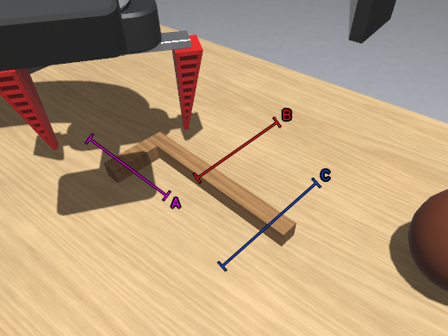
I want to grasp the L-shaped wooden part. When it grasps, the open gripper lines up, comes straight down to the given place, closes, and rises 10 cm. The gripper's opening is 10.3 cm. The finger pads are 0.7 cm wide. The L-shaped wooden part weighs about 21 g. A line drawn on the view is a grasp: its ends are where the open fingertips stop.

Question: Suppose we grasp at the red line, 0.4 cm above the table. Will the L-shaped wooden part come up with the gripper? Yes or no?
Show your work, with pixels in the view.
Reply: Open fingertips: (197, 178) and (276, 122)
Way in: a finger hits the L-shaped wooden part at (199, 171).
Answer: No
